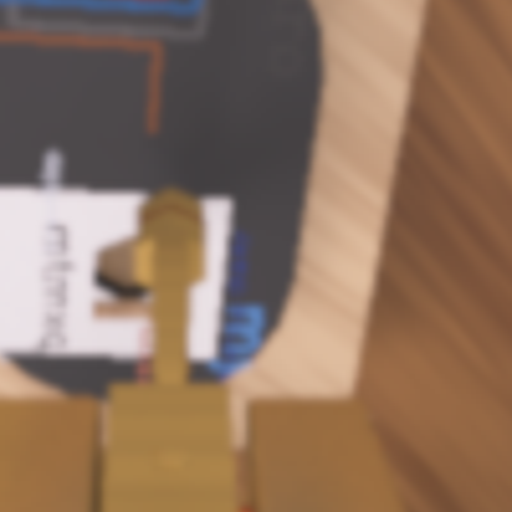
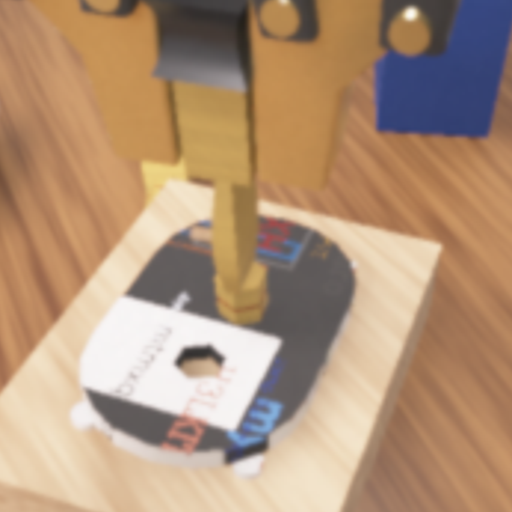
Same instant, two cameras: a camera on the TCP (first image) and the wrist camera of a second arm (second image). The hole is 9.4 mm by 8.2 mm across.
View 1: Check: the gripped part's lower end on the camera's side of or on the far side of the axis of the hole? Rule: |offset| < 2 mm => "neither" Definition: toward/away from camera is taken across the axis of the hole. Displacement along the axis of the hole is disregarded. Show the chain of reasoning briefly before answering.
View 1: tip at (171, 218), hole at (129, 270)
View 2: tip at (243, 308), hole at (199, 361)
Let g be the gap along the axis, d the offset away from view 1's camera, and s the offset to the right in view 1
s ≈ 5.0 mm
In view 1 it looks -5.8 mm out along the axis: 0.51 g + 0.86 d - 0.03 s = -5.8
In view 2 it looks 8.8 mm out along the axis: 0.71 g - 0.66 d - 0.25 s = 8.8
Solving: g = 5.2 mm, d = -9.6 mm
So: camera's side

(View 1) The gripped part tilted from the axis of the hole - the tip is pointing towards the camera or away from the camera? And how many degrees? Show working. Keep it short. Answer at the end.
If it were straight, the gripped part would be seen about 28° from end-on
It's seen about 34° from end-on
Its rear end leans 34 - 28 = 6° away from the camera, so its tip points towards the camera
So: 6° towards

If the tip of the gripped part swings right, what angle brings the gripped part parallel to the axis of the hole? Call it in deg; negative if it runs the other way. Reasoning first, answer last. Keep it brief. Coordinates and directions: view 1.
Tip at (171, 218)
30 mm back along its center line: (170, 409)
If it were straight, that would be at (180, 381)
The difference has a component of 10.7 px left
At about 11.43 px/mm, that's 10.7 / 11.43 = 0.9 mm
Its rear end leans asin(0.9 / 30) = 2° that way, so its tip points right
So: -2
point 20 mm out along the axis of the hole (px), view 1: (127, 369)
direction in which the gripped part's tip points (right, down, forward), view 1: [0.00, -0.57, 0.82]
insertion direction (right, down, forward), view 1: [-0.03, -0.48, 0.87]
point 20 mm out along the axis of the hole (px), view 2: (195, 270)
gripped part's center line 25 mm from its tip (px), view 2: (233, 197)
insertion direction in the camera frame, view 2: [-0.05, 0.68, 0.73]
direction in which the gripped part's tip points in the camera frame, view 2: [0.01, 0.61, 0.79]
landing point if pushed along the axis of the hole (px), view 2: (243, 330)
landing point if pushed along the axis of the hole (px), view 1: (169, 197)

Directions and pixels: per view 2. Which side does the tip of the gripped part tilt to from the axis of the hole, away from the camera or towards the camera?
away

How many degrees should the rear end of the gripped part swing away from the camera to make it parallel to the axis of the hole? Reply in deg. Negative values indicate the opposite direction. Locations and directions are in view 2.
5
